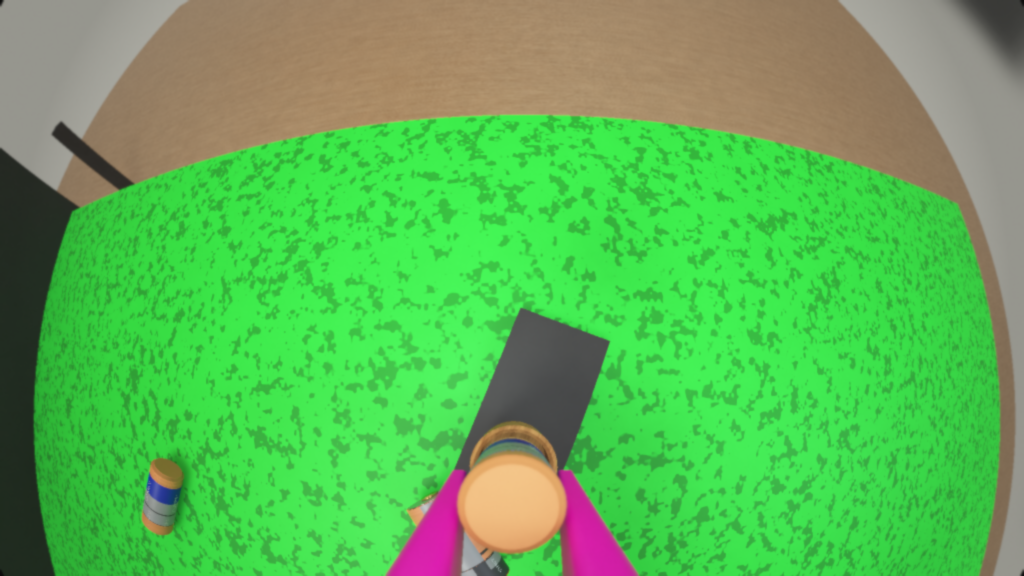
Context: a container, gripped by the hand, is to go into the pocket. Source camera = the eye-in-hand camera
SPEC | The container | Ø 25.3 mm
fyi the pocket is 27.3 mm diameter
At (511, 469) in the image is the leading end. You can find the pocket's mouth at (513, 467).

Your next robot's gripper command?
It's lined up and straight, so guide it straight in.
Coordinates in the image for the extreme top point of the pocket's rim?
(513, 432)
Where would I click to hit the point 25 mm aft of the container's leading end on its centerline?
(511, 483)
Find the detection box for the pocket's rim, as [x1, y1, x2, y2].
[477, 432, 549, 501]
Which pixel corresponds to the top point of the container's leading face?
(511, 441)
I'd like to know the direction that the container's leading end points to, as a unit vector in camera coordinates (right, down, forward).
[0.00, 0.32, 0.95]
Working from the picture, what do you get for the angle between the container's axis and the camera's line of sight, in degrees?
10
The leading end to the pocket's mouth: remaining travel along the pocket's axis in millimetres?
Hard to tell from nearly end-on: about 0 to 8 mm. A look from the side would help.
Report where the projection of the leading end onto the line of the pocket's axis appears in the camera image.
(513, 468)
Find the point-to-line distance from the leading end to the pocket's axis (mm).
0.7
